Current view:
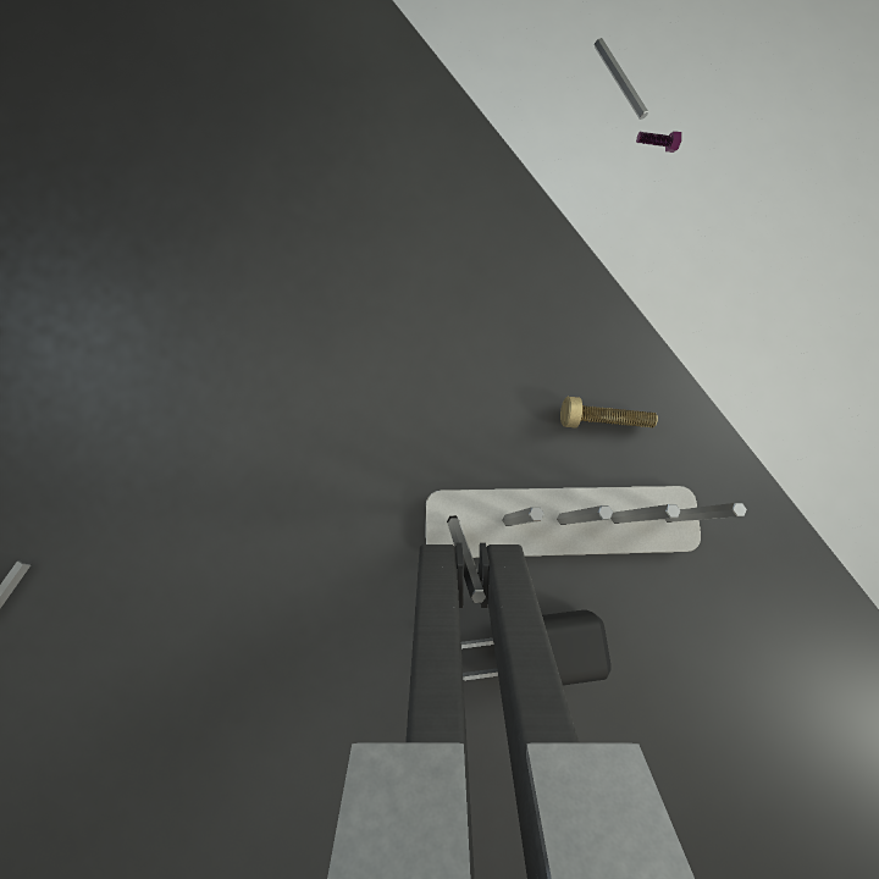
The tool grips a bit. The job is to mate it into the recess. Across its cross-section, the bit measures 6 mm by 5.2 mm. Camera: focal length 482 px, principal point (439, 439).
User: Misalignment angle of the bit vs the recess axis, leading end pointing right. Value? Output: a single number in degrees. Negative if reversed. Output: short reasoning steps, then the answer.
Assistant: Leading end at (453, 523)
50 mm back along its center line: (474, 584)
If it were straight, that would be at (467, 517)
The difference has a component of 8.7 px right
At about 2.77 px/mm, that's 8.7 / 2.77 = 3.1 mm
Its back end leans asin(3.1 / 50) = 4° that way, so its leading end points left
Answer: -4

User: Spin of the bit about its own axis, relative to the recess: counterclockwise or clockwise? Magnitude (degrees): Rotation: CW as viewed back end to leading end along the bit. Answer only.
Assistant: 2 degrees clockwise

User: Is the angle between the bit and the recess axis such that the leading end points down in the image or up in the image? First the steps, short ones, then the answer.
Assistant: Leading end at (453, 523)
50 mm back along its center line: (474, 584)
If it were straight, that would be at (467, 517)
The difference has a component of 67.2 px down in the image
At about 2.86 px/mm, that's 67.2 / 2.86 = 23.5 mm
Its back end leans asin(23.5 / 50) = 28° that way, so its leading end points up in the image
Answer: Up
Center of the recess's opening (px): (453, 521)
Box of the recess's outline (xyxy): [446, 515, 459, 527]
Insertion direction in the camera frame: [-0.07, 0.21, 0.98]
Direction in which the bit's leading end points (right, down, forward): [-0.12, -0.28, 0.95]
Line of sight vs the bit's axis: 27 degrees

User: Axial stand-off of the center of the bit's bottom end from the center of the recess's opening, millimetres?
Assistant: Hard to tell from nearly end-on: about 0 to 24 mm. A side view would settle it.
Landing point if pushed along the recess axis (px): (453, 523)
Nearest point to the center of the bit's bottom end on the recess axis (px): (453, 521)
